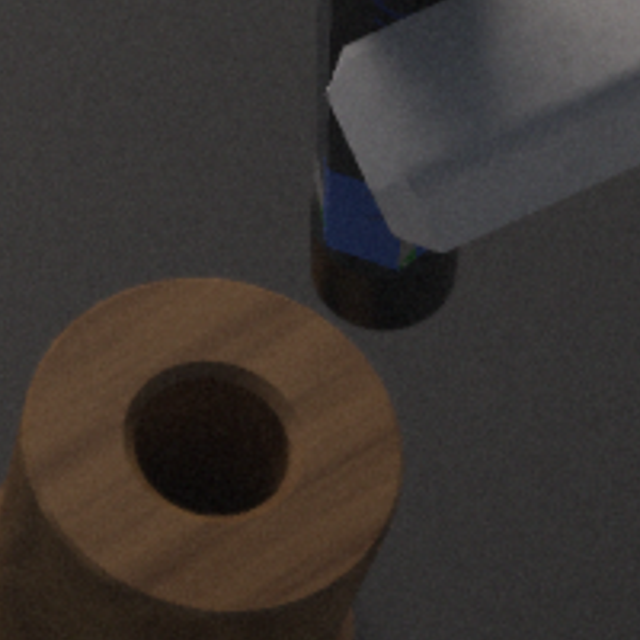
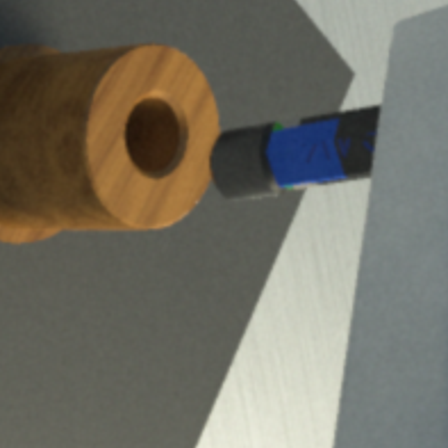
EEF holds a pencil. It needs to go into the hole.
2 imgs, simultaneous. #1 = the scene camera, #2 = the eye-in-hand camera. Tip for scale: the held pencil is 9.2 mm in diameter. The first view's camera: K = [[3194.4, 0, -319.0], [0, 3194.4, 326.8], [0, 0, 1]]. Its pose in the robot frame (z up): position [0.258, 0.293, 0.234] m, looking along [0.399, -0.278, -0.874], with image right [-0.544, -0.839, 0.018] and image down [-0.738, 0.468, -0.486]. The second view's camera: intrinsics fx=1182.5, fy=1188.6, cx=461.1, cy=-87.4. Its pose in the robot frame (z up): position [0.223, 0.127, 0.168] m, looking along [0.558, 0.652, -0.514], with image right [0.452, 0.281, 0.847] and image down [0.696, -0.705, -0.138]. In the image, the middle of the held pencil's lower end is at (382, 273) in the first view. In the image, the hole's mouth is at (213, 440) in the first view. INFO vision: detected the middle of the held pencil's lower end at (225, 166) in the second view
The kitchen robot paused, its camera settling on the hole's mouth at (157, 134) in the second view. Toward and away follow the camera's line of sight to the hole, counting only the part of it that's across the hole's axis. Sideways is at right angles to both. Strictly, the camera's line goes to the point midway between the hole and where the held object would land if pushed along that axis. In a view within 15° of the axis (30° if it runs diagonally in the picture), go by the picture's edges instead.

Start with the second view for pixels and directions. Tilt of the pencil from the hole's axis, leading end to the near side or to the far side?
Near side

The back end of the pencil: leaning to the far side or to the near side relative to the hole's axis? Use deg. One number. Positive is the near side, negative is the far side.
-9

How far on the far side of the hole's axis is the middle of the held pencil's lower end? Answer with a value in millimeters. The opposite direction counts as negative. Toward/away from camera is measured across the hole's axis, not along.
-6.6

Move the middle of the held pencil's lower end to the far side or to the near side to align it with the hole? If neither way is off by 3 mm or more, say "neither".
Far side

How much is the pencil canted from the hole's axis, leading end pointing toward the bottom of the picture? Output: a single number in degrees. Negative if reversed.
6

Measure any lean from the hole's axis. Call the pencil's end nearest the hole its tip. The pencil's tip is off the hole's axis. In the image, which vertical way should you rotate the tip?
Up

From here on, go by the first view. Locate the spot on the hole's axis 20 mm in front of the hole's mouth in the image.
(265, 297)

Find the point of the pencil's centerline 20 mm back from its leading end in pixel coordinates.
(391, 117)

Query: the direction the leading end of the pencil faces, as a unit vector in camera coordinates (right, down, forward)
[0.17, 0.44, 0.88]

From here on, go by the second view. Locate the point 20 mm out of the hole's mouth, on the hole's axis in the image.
(261, 128)

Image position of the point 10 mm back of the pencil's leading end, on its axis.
(290, 155)

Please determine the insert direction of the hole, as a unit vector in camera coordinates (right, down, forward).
[-0.85, 0.14, 0.51]

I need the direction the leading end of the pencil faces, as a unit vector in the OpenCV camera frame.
[-0.91, 0.21, 0.35]

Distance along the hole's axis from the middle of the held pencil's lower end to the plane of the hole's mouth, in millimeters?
19.4 mm

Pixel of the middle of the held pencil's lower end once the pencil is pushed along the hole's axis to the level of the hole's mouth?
(121, 170)

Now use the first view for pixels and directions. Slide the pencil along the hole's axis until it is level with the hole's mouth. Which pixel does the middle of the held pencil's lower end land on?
(324, 413)

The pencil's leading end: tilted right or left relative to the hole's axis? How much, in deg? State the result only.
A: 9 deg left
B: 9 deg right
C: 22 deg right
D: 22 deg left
B
